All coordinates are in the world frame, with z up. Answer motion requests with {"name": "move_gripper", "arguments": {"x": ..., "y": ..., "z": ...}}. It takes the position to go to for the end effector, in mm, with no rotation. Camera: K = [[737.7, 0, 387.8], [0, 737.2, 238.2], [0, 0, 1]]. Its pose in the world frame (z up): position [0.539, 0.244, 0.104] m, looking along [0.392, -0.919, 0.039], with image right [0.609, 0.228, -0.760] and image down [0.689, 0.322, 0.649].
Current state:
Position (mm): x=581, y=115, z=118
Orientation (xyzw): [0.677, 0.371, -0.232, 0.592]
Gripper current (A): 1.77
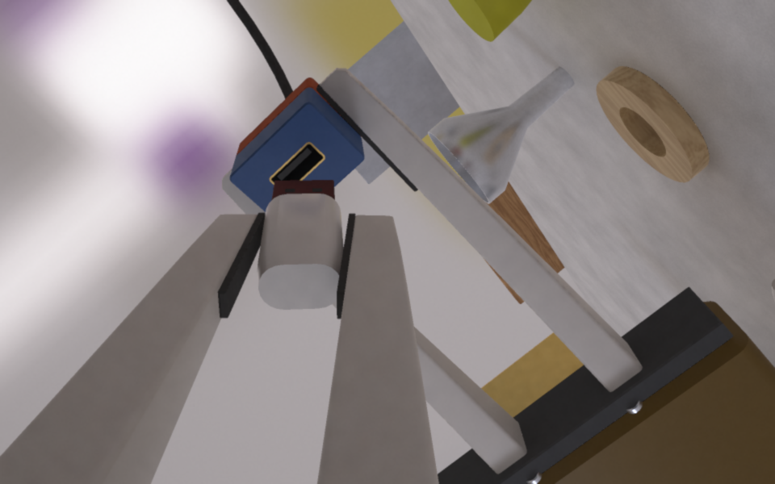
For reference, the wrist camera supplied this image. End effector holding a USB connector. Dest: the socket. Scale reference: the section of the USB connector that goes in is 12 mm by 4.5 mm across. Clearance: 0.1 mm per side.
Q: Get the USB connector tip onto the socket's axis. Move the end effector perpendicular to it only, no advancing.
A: {"name": "move_gripper", "arguments": {"x": 581, "y": 115, "z": 120}}
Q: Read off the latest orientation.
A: [0.677, 0.371, -0.232, 0.592]
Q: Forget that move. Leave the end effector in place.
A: {"name": "move_gripper", "arguments": {"x": 581, "y": 115, "z": 118}}
